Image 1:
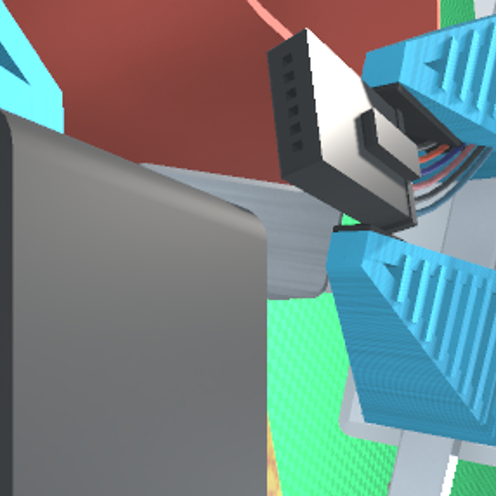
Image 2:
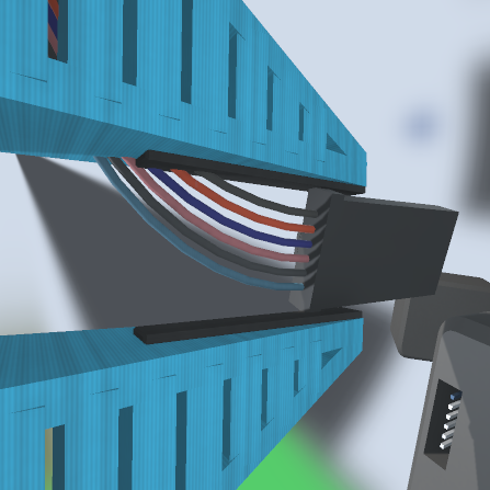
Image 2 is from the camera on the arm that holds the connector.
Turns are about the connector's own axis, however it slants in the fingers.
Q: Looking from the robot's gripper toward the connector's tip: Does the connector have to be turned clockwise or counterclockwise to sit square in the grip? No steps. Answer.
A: counterclockwise
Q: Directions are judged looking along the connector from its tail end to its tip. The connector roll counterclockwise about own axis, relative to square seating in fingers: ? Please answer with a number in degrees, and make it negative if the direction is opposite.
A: -18.2
